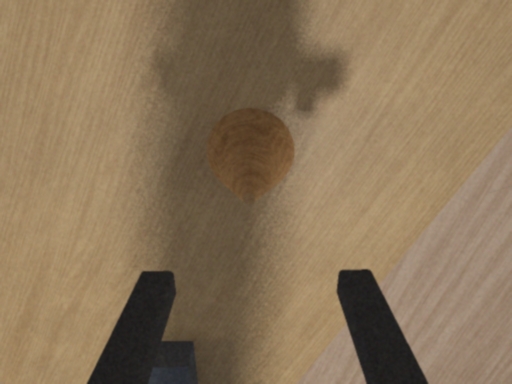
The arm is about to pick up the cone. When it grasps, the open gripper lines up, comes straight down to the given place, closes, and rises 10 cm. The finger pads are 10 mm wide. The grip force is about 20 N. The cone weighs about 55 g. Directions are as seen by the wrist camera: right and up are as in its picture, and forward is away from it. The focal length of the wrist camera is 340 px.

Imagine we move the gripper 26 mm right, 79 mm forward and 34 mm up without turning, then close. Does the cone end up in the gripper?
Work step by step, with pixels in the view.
Open fingertips: [255, 183] and [350, 182]
Their height above the table: 59 mm
Way in: a finger hits the cone at [246, 193].
Answer: No.

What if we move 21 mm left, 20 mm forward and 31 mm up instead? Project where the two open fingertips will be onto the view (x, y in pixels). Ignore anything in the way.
[134, 189] and [271, 188]

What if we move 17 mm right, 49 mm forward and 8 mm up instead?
[236, 237] and [348, 236]

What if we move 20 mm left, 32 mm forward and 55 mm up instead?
[145, 131] and [271, 131]

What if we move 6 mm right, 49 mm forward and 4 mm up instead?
[212, 246] and [324, 245]

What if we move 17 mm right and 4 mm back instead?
[227, 285] and [394, 284]

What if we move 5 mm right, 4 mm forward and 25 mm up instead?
[192, 206] and [348, 205]

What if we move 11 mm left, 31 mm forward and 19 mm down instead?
[165, 307] and [292, 306]
